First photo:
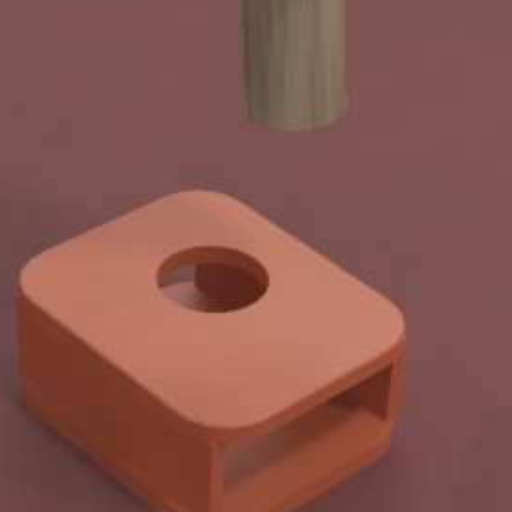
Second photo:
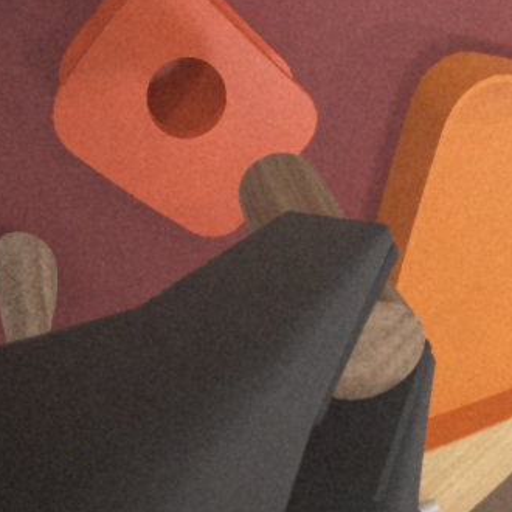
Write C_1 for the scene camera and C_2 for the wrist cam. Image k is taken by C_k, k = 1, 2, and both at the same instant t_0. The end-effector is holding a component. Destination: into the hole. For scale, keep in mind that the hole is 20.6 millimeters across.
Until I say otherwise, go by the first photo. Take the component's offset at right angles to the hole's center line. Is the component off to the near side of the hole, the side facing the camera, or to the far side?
near

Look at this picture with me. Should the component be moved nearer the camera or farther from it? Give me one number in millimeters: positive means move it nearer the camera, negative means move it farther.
-3 mm

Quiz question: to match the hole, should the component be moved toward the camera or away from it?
Away from it

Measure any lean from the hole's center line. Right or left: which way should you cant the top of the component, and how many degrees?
Right, 5 degrees

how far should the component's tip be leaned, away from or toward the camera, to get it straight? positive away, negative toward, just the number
+6°

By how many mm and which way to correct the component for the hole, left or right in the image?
13 mm left

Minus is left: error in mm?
13 mm
